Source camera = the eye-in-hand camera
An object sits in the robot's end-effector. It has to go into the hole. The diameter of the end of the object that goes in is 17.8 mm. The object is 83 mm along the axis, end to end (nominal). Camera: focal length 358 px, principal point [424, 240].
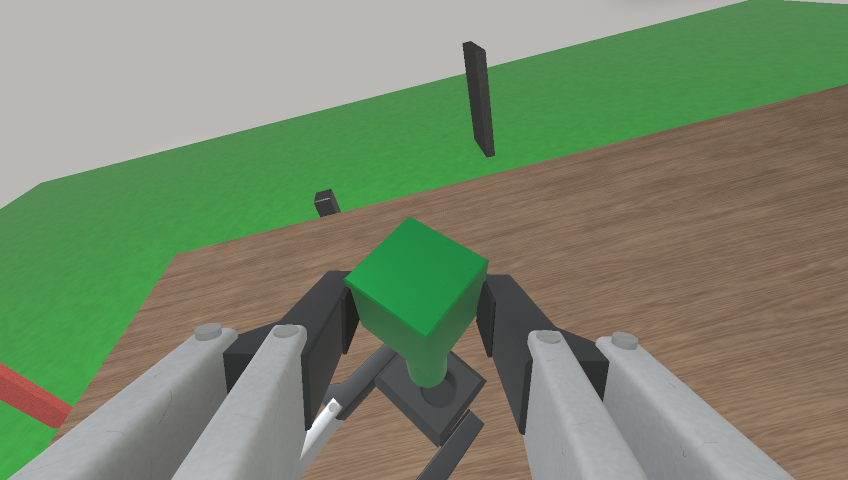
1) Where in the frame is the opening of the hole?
[439, 385]
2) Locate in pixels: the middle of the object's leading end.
[427, 368]
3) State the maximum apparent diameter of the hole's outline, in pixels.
37
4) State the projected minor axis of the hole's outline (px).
35
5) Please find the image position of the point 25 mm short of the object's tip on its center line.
[425, 348]
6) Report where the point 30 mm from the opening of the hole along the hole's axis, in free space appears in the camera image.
[444, 368]
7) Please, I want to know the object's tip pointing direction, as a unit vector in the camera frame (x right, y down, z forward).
[0.04, 0.62, 0.78]
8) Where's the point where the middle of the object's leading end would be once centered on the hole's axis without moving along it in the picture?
[442, 374]
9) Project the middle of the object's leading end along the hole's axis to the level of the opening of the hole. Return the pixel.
[426, 380]
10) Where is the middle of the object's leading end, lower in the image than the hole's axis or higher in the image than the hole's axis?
higher
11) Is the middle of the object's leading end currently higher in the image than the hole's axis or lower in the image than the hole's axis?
higher
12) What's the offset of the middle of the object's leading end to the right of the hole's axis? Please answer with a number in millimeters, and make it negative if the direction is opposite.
-6.9
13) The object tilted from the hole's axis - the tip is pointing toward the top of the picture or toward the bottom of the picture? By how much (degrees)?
3° down
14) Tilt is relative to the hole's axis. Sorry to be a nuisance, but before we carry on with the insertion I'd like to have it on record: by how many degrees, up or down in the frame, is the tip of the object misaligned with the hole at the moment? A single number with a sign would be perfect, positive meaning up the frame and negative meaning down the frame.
-3°
